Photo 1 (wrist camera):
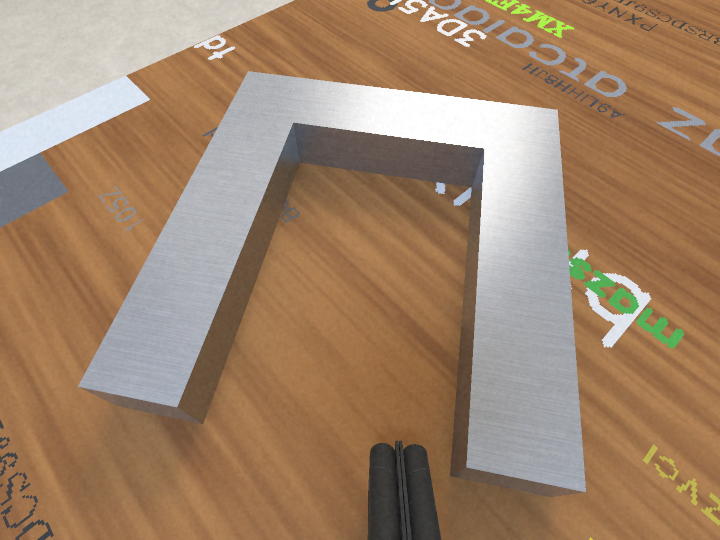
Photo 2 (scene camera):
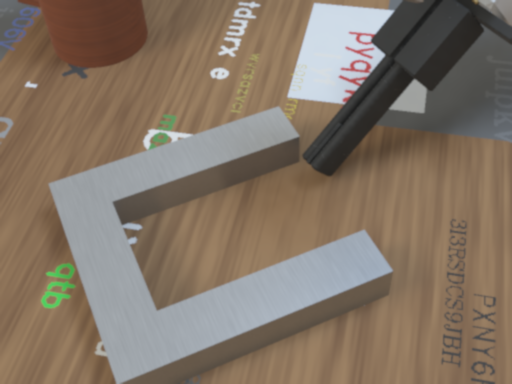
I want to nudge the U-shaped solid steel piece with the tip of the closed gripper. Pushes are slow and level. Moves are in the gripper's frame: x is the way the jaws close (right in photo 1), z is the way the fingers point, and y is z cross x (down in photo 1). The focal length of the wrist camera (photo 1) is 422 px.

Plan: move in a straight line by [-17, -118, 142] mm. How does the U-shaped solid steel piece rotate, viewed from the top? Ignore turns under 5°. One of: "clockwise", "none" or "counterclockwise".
none
